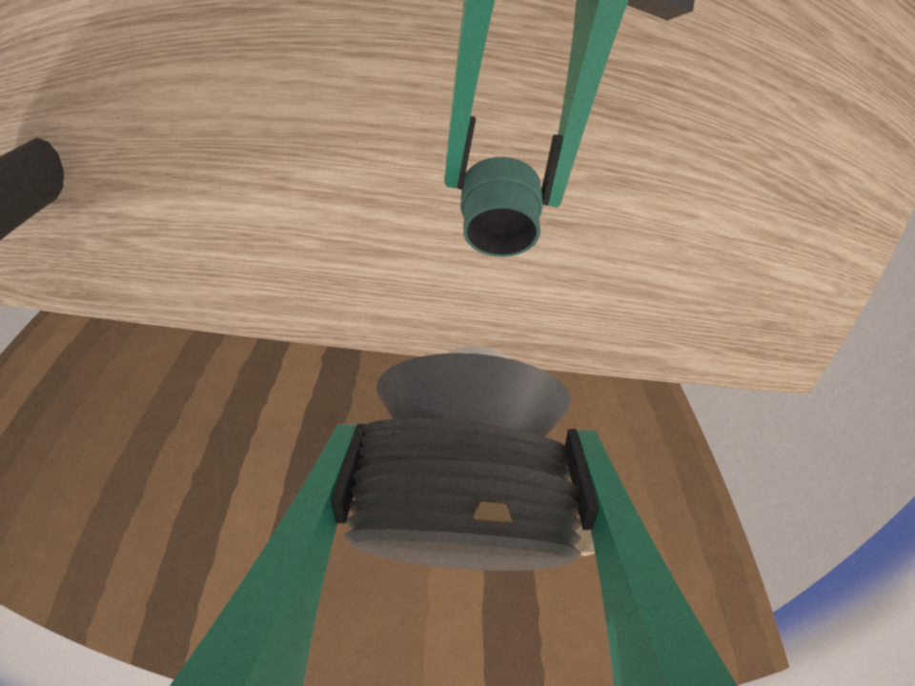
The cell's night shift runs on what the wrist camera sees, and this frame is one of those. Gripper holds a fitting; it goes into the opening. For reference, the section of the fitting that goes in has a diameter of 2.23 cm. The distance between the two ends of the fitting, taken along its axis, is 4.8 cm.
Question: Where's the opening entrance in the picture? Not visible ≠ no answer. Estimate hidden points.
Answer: (501, 232)
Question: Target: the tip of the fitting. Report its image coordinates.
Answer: (476, 365)
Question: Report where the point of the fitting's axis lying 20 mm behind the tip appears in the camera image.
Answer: (470, 439)
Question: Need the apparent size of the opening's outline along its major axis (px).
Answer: 69 px
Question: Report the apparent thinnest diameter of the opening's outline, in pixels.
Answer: 46 px
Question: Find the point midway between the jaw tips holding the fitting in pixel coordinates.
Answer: (466, 437)
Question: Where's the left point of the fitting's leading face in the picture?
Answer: (439, 363)
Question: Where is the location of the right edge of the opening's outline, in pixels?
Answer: (536, 233)
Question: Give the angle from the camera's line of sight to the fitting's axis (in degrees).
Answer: 60°
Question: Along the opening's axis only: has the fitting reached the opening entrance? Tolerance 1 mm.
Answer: No
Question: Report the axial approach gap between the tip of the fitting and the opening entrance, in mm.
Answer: 56.2 mm
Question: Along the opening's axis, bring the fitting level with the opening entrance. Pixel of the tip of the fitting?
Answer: (481, 206)
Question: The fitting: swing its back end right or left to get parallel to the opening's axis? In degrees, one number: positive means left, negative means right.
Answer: -1
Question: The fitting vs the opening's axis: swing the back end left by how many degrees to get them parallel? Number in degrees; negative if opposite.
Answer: -1
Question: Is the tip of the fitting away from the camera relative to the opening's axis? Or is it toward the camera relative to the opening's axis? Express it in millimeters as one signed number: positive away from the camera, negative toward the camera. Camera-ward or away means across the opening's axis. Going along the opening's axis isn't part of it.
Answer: -12.5
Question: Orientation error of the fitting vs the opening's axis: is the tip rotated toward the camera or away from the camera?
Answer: Away
